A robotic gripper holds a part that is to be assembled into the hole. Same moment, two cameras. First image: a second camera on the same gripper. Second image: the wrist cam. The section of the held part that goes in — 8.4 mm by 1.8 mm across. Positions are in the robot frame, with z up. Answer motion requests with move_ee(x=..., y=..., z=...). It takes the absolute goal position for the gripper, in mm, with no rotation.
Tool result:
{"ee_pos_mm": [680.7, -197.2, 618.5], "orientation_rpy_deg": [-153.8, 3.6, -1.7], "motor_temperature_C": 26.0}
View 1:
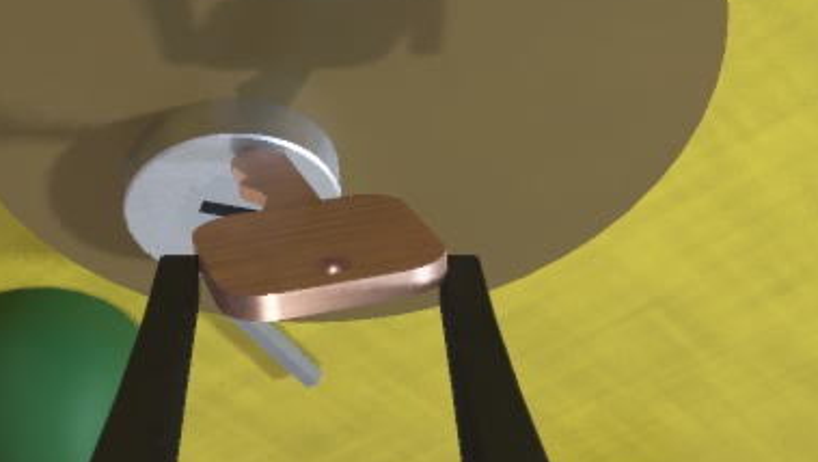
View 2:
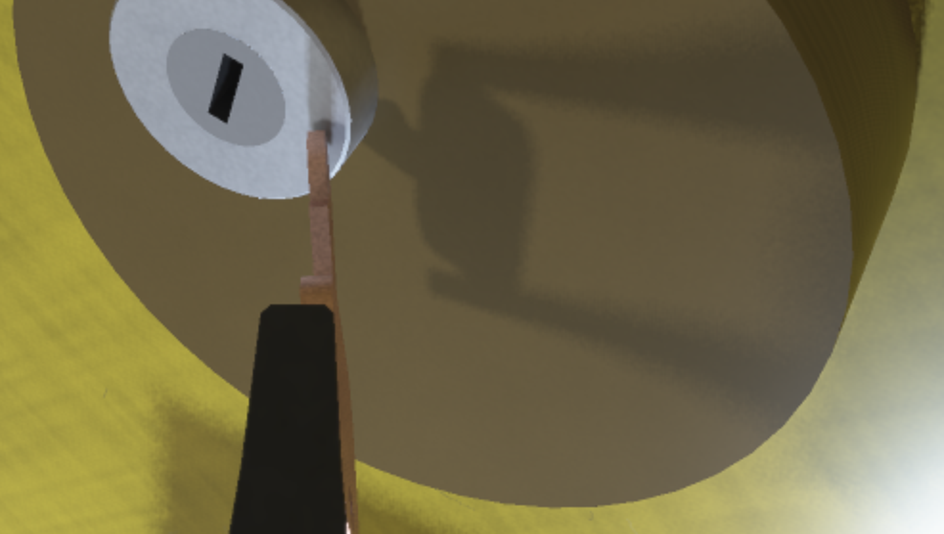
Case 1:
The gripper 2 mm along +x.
move_ee(x=682.7, y=-197.2, z=618.5)
